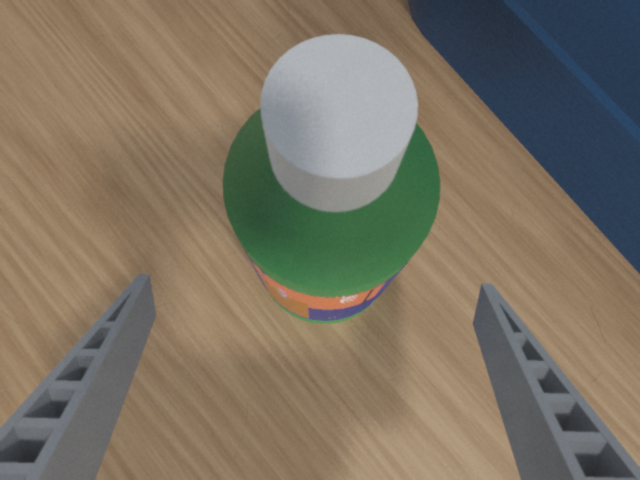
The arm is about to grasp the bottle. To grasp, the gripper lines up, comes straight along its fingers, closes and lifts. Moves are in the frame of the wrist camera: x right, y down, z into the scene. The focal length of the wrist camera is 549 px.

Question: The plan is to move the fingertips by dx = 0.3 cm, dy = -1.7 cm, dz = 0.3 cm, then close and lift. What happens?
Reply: It's held firmly, and lifts cleanly.
